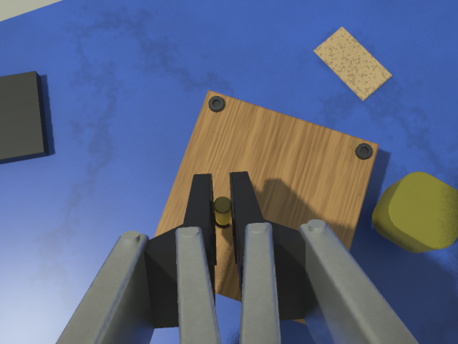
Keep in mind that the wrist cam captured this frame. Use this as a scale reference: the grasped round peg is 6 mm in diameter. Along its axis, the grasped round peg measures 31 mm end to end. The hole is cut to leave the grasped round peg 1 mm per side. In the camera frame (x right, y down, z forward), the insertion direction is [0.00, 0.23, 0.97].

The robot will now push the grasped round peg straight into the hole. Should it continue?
Yes. It's lined up and straight, so push it straight in.
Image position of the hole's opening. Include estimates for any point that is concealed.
(223, 218)
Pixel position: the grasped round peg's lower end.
(223, 217)
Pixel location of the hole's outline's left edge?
(213, 218)
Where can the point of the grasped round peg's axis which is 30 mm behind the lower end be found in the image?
(222, 205)
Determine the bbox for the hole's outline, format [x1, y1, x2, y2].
[213, 208, 233, 228]
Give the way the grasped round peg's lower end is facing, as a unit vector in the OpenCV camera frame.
[0.00, 0.23, 0.97]
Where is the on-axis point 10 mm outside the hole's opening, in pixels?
(223, 214)
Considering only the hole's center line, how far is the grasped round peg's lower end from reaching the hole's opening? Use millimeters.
Can't tell exactly when looking along the axis: probably 0 to 5 mm. A side view would help.
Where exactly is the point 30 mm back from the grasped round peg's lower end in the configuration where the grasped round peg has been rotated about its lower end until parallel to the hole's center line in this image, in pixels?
(222, 205)
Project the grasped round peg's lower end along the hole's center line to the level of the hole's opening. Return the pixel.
(223, 217)
